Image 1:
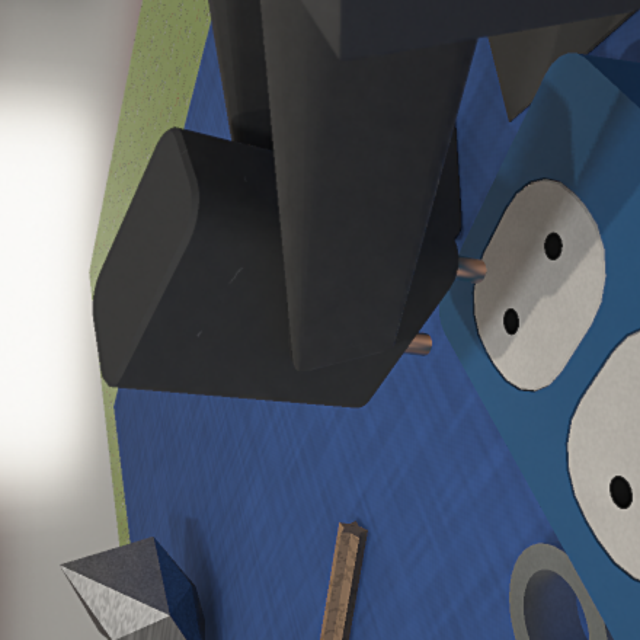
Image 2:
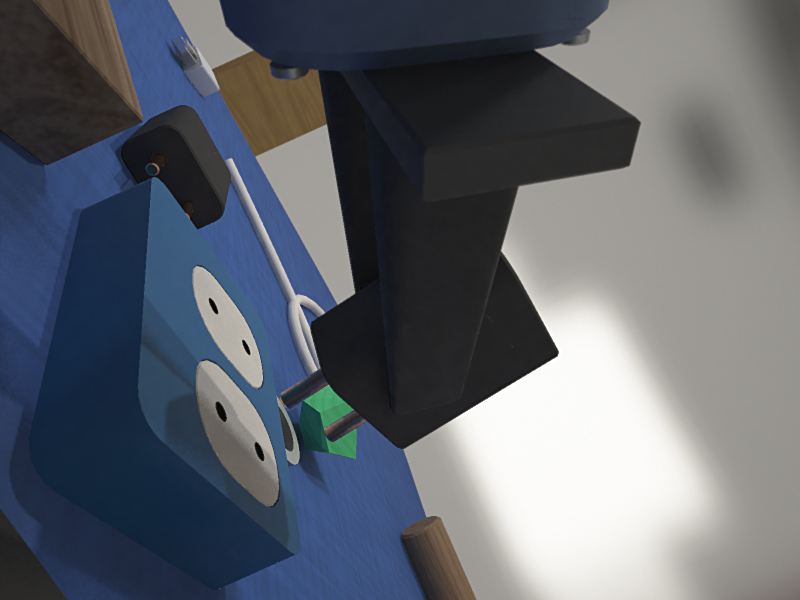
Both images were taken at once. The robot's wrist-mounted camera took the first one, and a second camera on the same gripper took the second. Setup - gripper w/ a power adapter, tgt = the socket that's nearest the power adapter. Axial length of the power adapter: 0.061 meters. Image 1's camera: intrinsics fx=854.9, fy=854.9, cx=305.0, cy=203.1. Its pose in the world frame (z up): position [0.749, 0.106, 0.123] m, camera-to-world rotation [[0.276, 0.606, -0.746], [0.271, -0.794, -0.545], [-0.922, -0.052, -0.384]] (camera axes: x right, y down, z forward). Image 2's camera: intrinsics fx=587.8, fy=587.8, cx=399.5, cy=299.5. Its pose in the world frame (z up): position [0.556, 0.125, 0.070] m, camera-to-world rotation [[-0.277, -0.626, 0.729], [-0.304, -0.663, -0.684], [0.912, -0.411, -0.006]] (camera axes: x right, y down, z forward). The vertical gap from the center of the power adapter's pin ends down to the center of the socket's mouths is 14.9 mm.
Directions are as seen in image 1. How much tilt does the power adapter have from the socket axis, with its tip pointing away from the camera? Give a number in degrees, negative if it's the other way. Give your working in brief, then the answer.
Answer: If it were straight, the power adapter would be seen about 58° from end-on
It's seen about 50° from end-on
Its rear end leans 58 - 50 = 8° closer to the camera, so its tip points farther from the camera
So: 8

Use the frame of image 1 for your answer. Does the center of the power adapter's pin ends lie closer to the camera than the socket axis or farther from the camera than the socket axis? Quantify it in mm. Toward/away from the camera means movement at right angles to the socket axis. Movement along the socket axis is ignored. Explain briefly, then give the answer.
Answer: Image 1: tip at (452, 309), socket at (531, 285)
Image 2: tip at (307, 419), socket at (241, 432)
Let g be the gap along the axis, d the offset away from image 1's camera, and s the offset downward in image 1
s ≈ 4.7 mm
In image 1 it looks 14.1 mm out along the axis: 0.79 g + 0.61 d - 0.01 s = 14.1
In image 2 it looks 3.8 mm across the axis (down is positive): 1.0 d - 0.02 s = 3.8
Solving: g = 14.9 mm, d = 3.9 mm
So: 3.9 mm farther

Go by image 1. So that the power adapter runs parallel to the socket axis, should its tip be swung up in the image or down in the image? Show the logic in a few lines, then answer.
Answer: Tip at (452, 309)
50 mm back along its center line: (206, 268)
If it were straight, that would be at (188, 308)
The difference has a component of 39.2 px up in the image
At about 6.32 px/mm, that's 39.2 / 6.32 = 6.2 mm
Its rear end leans asin(6.2 / 50) = 7° that way, so its tip points down in the image
So: up
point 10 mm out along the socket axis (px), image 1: (486, 284)
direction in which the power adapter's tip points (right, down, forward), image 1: [0.85, 0.19, 0.49]
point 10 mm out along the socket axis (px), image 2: (278, 415)
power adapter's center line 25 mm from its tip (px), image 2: (390, 367)
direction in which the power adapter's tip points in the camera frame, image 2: [-0.84, 0.53, 0.12]
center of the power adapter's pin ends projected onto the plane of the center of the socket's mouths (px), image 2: (252, 443)
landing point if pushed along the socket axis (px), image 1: (519, 309)

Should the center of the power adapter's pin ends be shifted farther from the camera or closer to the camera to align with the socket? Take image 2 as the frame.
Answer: closer

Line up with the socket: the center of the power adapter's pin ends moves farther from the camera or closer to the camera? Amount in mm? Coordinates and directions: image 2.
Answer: 4.8 mm closer
